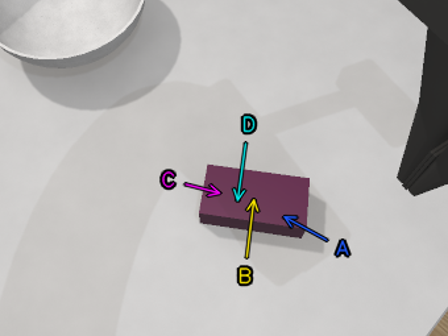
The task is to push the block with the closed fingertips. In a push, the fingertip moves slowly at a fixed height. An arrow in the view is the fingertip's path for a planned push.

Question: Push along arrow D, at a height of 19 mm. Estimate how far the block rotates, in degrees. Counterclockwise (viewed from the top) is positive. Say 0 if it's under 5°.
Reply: 34

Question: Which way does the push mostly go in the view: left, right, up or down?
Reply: down

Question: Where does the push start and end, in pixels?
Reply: From (245, 143) to (237, 200)
